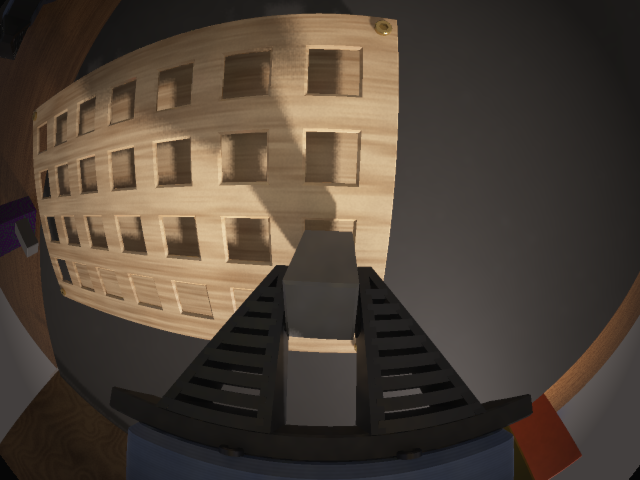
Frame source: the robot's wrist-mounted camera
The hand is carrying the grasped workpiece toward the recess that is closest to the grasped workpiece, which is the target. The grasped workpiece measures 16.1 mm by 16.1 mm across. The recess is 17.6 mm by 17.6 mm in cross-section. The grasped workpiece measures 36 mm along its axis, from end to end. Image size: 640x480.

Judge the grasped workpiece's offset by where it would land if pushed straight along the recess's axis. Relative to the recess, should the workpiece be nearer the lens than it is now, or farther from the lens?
Nearer
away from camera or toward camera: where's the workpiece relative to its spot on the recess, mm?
away from camera, 1.4 mm
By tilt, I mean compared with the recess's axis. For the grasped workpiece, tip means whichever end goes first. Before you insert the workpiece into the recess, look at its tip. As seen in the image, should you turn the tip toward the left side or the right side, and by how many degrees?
The left side, 3 degrees
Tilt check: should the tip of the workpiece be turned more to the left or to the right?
left
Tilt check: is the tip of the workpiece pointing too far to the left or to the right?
right
